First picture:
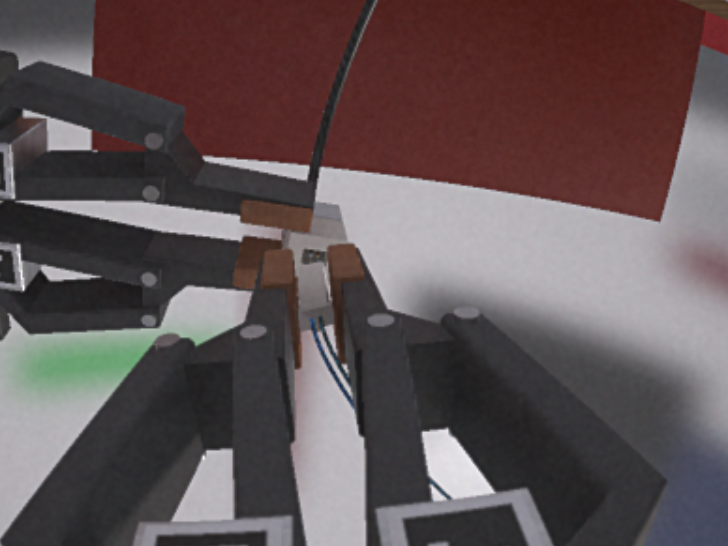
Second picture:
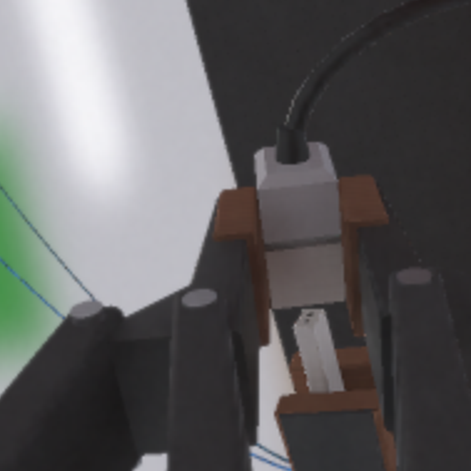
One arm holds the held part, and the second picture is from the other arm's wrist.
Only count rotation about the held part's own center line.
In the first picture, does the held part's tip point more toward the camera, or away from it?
Away
